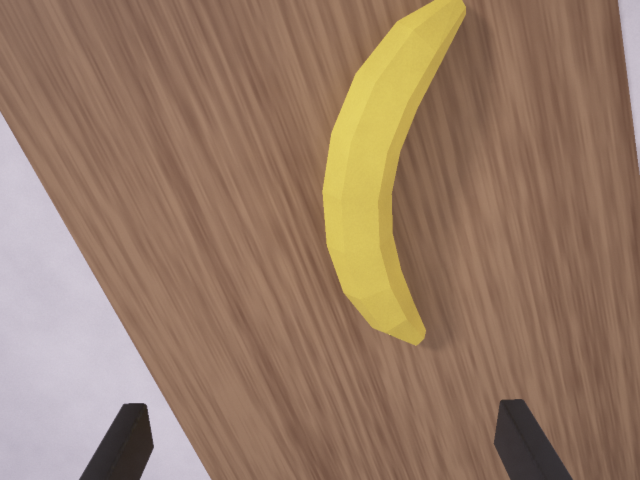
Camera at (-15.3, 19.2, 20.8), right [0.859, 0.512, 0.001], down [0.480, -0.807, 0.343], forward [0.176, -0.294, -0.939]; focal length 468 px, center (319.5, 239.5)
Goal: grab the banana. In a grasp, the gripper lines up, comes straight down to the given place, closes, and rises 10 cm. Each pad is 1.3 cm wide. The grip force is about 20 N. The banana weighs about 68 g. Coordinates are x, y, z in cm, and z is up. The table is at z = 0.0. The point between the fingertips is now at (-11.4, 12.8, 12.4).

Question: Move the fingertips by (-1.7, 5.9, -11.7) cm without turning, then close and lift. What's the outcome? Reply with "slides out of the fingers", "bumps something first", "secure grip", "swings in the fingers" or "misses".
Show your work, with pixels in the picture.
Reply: Open fingertips: (265, 107) and (451, 105)
Their height above the table: 0.7 cm
Way in: clear.
The fingers overlap it by 1.8 cm from their tips.
Width at the pads: 3.3 cm
Once gripped, the pads press on it about 5° from head-on.
Weight: about 68 g
Center of mass: (376, 192), 3.7 cm horizontally from the middle of where it's gripped
The pads can hold that.
Answer: secure grip
